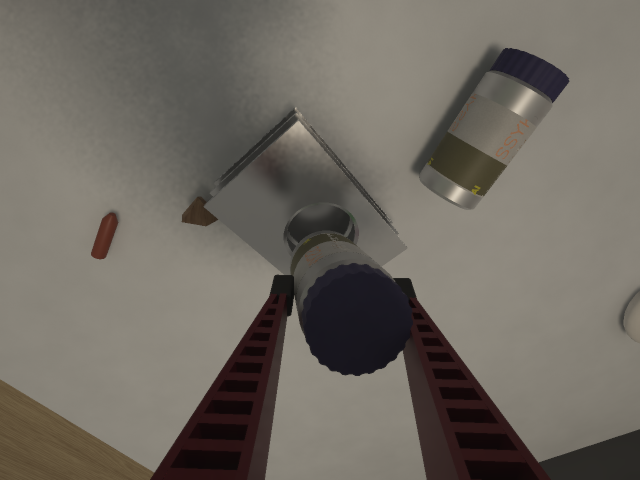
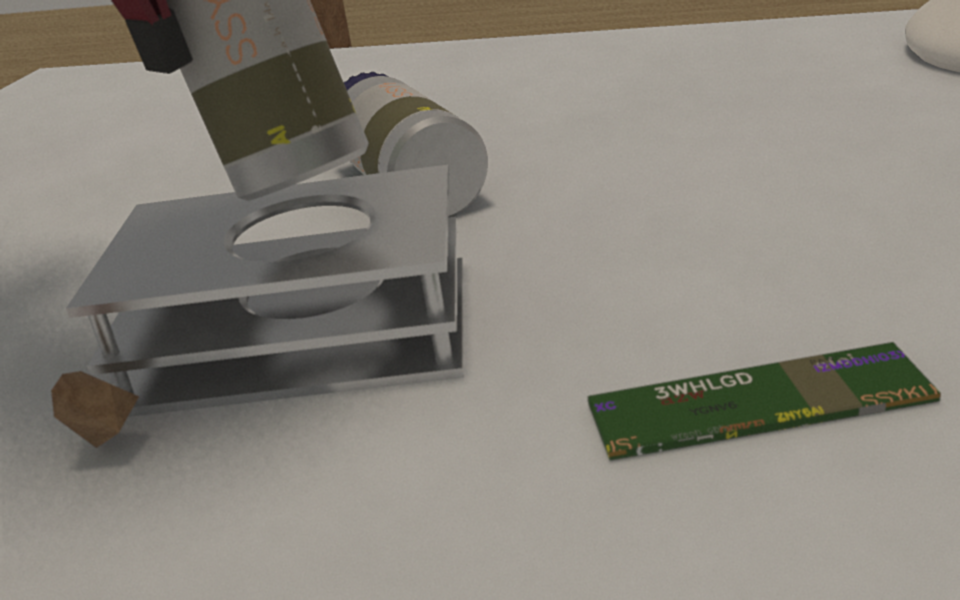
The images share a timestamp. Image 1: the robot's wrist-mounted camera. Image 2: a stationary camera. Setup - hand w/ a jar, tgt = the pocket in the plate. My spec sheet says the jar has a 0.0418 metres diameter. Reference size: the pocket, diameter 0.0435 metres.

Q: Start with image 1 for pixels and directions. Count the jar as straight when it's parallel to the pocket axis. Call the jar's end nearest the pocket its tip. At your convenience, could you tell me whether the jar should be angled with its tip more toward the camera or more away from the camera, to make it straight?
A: Toward
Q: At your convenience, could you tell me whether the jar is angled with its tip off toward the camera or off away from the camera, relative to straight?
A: Away
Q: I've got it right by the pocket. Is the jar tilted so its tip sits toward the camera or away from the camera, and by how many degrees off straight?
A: Tip away from the camera, 19.6°
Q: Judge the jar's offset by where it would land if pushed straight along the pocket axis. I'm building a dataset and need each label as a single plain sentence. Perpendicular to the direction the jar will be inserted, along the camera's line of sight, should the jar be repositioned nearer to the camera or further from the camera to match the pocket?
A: It should be repositioned nearer to the camera.
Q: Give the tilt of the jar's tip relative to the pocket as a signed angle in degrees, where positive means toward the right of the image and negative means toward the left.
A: -5.6°
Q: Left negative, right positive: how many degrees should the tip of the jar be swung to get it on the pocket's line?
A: 5.6°
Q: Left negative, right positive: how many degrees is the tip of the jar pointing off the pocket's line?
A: -5.6°
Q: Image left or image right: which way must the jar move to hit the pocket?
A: Image right
